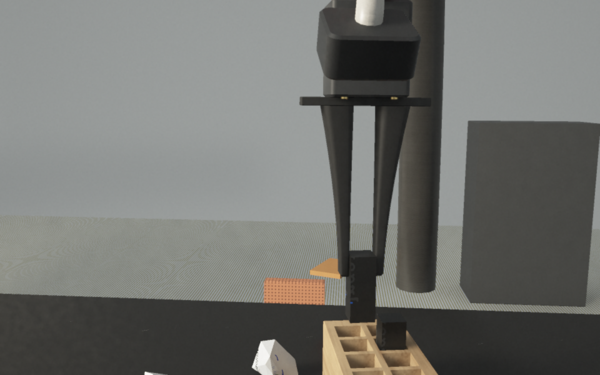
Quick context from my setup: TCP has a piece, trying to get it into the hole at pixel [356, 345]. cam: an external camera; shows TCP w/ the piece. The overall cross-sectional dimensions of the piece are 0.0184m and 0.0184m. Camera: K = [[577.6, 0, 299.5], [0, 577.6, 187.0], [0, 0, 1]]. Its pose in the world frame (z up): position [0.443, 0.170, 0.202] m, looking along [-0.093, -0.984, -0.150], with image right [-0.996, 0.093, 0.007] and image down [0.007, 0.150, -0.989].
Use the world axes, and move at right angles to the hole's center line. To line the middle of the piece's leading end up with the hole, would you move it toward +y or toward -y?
-y
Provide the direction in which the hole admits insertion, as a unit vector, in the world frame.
[0.00, 0.00, -1.00]
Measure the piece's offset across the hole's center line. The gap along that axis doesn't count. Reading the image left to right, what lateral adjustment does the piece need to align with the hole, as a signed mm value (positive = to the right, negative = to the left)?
-2.5 mm
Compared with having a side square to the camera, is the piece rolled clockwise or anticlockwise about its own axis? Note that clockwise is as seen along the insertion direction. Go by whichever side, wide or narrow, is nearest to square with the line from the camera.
anticlockwise
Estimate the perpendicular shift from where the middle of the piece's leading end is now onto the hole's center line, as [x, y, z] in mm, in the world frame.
[0.5, -9.8, 0.0]
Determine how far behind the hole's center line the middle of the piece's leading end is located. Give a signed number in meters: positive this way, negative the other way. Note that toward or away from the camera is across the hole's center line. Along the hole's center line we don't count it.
-0.0095
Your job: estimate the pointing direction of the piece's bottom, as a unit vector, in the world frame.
[0.00, 0.00, -1.00]
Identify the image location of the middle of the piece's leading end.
(359,318)
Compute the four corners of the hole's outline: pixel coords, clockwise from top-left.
(339,339), (367,338), (373,350), (344,351)
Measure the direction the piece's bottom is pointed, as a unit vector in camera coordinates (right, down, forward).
[0.00, 0.99, 0.15]
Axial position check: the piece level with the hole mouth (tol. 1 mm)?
no
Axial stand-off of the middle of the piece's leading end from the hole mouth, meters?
0.0252 m
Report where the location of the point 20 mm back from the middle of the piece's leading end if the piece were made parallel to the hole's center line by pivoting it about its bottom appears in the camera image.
(360,291)
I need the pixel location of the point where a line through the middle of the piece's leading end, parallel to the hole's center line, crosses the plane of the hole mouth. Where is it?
(359,350)
